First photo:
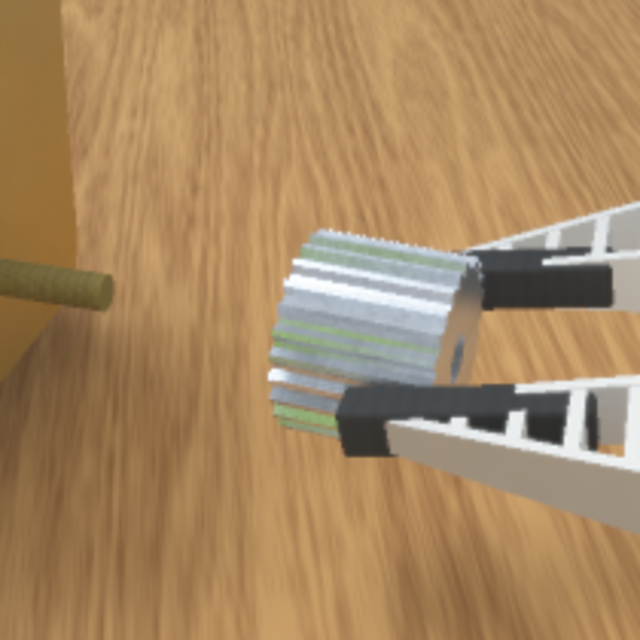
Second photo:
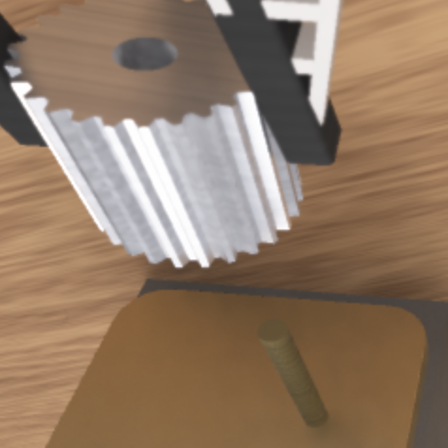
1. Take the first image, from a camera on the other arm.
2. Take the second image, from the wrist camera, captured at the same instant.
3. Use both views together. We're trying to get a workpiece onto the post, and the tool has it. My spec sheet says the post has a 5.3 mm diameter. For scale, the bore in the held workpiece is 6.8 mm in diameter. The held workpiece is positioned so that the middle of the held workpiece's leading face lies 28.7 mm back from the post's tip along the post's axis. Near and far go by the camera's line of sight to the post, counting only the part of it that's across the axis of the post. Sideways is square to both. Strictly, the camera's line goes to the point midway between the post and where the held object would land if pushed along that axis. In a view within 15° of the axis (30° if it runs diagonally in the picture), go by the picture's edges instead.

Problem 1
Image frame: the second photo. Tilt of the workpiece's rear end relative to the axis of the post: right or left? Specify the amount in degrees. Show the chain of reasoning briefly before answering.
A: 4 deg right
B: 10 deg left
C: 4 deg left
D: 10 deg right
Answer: Leading end at [203, 197]
20 mm back along its center line: [149, 65]
If it were straight, that would be at [135, 62]
The difference has a component of 12.2 px right
At about 9.16 px/mm, that's 12.2 / 9.16 = 1.3 mm
Its rear end leans asin(1.3 / 20) = 4° that way, so its leading end points left
So: A
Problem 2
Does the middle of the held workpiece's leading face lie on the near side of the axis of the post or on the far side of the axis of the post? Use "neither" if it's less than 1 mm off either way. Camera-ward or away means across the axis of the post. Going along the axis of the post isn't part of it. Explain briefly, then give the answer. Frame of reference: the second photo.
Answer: The second photo: leading end at [203, 197], post at [272, 330]
The first photo: leading end at [306, 328], post at [106, 293]
Let g be the gap along the axis, d the offset away from the second photo's camera, and s the offset to the right in the second photo
s ≈ -0.3 mm
In the second photo it looks 21.1 mm out along the axis: 0.67 g + 0.74 d = 21.1
In the first photo it looks 27.5 mm out along the axis: 0.93 g + 0.35 d - 0.14 s = 27.5
Solving: g = 28.5 mm, d = 2.7 mm
So: far side
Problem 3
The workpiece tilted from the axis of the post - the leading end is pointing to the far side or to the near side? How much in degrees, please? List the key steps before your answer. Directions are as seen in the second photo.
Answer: If it were straight, the workpiece would be seen about 53° from end-on
It's seen about 50° from end-on
Its rear end leans 53 - 50 = 3° to the near side, so its leading end points to the far side
So: 3 deg to the far side
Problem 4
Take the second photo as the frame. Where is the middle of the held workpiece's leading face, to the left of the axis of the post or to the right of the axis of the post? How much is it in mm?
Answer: 0.3 mm left
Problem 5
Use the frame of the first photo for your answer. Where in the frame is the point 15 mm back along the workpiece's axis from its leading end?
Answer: [411, 349]
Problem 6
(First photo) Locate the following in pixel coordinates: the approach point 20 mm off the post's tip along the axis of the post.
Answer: [241, 313]
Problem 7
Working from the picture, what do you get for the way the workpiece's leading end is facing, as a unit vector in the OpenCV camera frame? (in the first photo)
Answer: [-0.97, -0.19, 0.12]
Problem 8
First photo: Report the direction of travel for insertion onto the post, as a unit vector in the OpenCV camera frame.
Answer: [-0.99, -0.15, 0.04]
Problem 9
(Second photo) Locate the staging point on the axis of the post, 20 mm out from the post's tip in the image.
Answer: [232, 250]
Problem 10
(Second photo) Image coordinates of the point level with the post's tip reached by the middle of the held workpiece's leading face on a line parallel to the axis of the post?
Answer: [266, 321]
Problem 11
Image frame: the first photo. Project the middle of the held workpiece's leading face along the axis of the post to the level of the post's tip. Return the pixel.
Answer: [112, 299]
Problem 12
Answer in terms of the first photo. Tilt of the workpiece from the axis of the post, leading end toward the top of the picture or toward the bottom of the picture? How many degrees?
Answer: 2 deg up
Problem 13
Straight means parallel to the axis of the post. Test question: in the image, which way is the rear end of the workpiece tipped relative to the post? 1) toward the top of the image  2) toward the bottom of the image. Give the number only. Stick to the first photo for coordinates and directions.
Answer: 2
